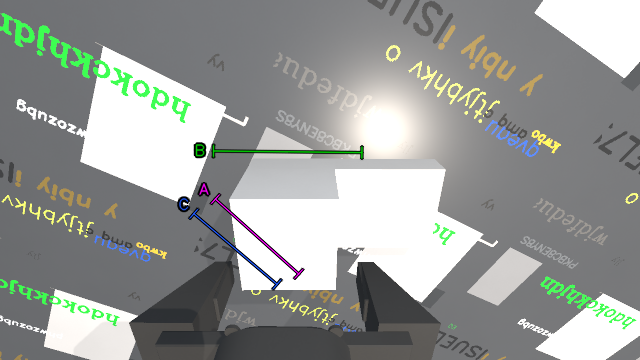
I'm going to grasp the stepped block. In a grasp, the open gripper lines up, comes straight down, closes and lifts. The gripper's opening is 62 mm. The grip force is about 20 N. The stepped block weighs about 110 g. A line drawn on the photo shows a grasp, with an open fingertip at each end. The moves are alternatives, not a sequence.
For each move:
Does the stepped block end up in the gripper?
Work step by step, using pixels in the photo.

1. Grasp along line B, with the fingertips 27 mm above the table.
Open fingertips: [213, 150] and [361, 152]
Way in: clear.
Between the pads: nothing. They close 6 mm to the side of it.
Answer: No.

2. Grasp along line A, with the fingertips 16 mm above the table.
Open fingertips: [215, 199] and [298, 273]
Way in: clear.
The fingers overlap it by 29 mm from their tips.
They meet a corner or a slope.
That's too steep for friction to hold.
Answer: No.
